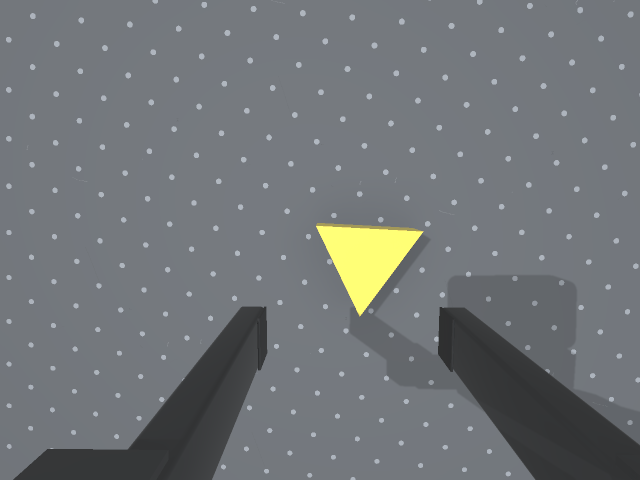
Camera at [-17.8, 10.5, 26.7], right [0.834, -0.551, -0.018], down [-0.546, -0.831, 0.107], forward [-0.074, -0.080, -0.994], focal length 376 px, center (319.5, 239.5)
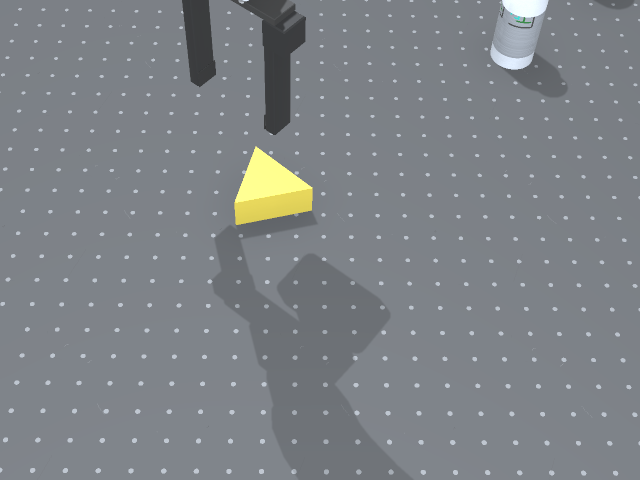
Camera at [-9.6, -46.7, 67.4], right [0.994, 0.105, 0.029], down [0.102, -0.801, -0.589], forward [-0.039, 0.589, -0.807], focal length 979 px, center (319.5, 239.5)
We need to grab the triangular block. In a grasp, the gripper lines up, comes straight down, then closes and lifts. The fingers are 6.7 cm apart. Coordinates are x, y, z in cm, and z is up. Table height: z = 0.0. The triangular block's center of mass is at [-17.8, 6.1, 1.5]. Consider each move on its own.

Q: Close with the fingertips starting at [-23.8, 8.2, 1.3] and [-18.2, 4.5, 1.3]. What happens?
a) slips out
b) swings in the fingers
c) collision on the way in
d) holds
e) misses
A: c

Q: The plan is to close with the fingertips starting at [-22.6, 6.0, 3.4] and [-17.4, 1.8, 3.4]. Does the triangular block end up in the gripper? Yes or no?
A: No
